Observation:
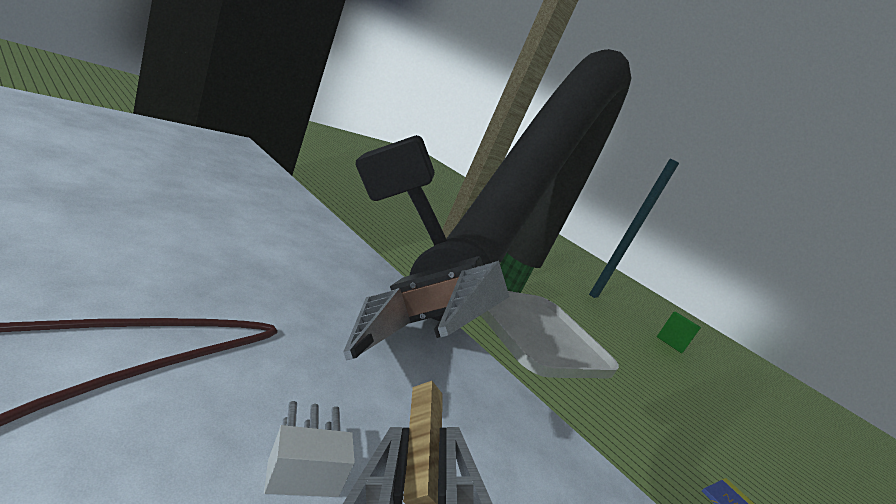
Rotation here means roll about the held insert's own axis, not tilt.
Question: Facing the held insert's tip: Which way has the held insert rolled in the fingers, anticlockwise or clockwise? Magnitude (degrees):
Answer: clockwise, 27°
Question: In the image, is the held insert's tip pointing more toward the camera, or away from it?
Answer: away
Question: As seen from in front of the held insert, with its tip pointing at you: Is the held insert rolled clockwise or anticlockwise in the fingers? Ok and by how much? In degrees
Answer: clockwise, 27°
